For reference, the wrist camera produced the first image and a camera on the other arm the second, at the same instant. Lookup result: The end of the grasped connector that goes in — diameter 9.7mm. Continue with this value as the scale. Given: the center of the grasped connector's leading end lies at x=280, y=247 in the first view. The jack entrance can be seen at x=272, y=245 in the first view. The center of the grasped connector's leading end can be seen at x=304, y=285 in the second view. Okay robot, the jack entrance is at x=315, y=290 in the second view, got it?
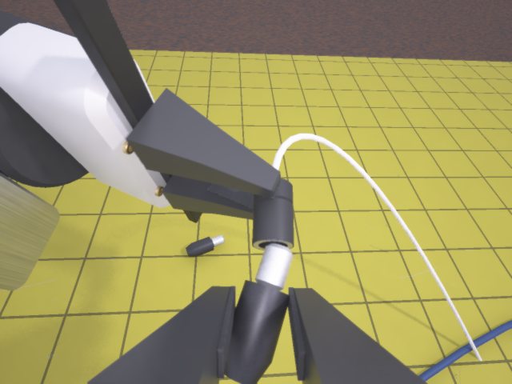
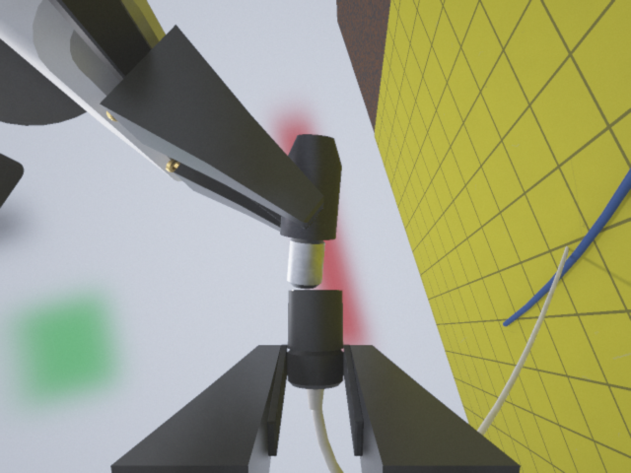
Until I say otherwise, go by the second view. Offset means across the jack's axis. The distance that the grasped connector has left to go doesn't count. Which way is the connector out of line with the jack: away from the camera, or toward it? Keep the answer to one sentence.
It is out of line away from the camera.
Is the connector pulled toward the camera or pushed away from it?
pushed
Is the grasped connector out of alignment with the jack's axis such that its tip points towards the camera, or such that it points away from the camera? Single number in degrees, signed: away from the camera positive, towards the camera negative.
+17
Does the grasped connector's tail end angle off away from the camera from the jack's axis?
no
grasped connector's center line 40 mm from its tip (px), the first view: x=239, y=376
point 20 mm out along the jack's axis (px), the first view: x=272, y=306
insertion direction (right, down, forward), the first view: [0.04, -0.90, 0.44]
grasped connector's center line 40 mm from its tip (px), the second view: x=315, y=139
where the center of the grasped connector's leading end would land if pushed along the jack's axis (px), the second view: x=304, y=290
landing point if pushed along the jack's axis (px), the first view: x=280, y=243
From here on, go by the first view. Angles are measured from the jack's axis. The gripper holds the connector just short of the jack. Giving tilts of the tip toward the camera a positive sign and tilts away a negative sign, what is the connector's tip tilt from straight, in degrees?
+4°
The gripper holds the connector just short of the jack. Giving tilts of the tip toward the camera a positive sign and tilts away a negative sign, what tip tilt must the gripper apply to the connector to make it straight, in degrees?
-4°
